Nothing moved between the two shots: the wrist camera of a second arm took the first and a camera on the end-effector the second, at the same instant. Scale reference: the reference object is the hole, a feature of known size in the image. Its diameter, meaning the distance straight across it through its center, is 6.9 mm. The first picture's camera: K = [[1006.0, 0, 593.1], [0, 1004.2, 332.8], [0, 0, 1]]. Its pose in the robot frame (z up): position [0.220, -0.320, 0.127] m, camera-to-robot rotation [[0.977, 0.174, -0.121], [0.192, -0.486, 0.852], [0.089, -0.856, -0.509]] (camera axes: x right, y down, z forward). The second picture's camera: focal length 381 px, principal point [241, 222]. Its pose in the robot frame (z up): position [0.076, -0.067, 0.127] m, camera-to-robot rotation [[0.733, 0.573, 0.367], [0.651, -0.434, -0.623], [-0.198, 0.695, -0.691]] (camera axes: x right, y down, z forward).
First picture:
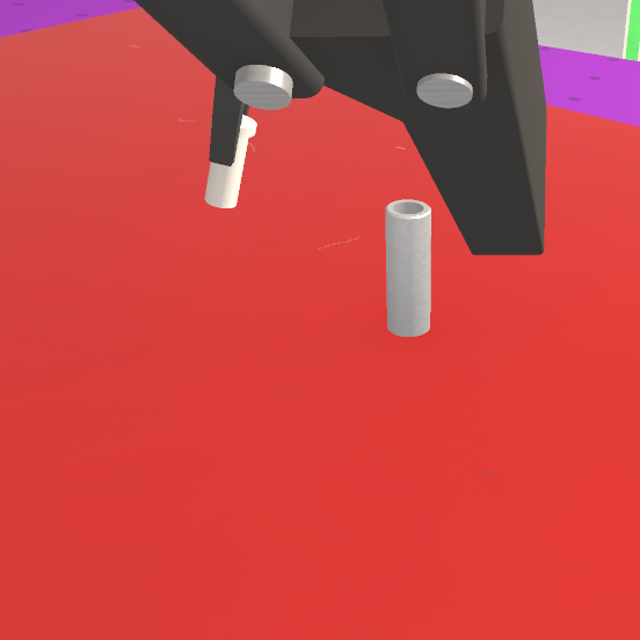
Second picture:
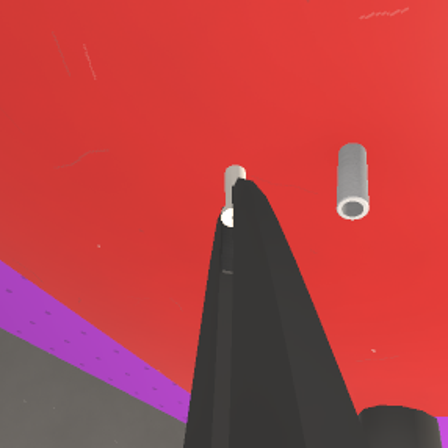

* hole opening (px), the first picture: [408, 208]
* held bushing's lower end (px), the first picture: [220, 201]
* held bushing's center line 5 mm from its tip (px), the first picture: [224, 180]
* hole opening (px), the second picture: [352, 209]
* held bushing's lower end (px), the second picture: [235, 173]
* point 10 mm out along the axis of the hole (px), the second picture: [352, 230]
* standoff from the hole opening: 0.25 cm
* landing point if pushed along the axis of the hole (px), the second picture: [236, 168]
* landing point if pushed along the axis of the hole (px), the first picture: [221, 212]
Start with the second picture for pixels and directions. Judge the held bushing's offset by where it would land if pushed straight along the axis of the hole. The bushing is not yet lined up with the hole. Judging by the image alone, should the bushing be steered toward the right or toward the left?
Toward the right
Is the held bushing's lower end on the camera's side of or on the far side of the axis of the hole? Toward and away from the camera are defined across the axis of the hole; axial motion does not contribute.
camera's side
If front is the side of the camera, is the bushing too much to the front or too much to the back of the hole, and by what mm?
Too much to the front, 10.1 mm.
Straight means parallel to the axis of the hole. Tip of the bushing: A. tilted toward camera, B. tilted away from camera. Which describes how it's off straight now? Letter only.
A
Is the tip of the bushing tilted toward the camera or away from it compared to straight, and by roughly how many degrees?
Toward the camera, 4°
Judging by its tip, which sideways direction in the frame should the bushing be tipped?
Right
